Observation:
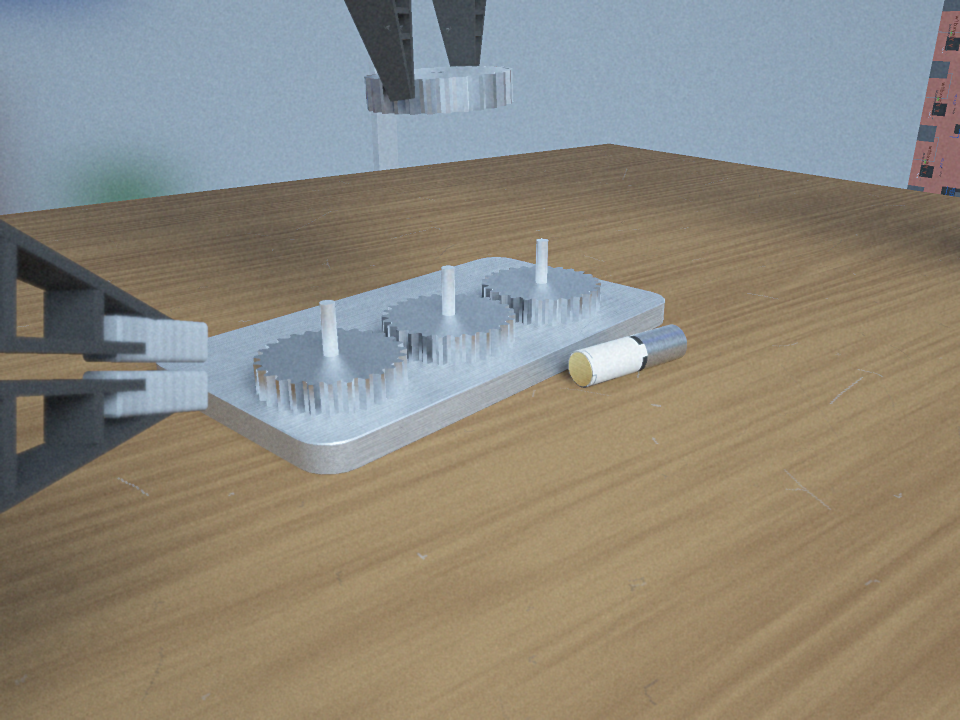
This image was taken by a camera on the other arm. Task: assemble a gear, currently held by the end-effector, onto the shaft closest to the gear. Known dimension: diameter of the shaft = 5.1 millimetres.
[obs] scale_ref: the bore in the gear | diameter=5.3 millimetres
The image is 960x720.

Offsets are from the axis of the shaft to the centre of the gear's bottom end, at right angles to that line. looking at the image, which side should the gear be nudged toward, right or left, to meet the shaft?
right
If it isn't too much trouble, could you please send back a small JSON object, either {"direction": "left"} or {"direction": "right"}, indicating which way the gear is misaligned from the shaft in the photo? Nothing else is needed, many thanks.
{"direction": "left"}
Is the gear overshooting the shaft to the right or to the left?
left
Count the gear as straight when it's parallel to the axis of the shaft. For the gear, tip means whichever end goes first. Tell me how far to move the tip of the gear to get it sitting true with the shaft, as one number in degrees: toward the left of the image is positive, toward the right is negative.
2.6°
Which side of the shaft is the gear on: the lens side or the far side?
the far side
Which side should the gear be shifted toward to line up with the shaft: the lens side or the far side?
the lens side
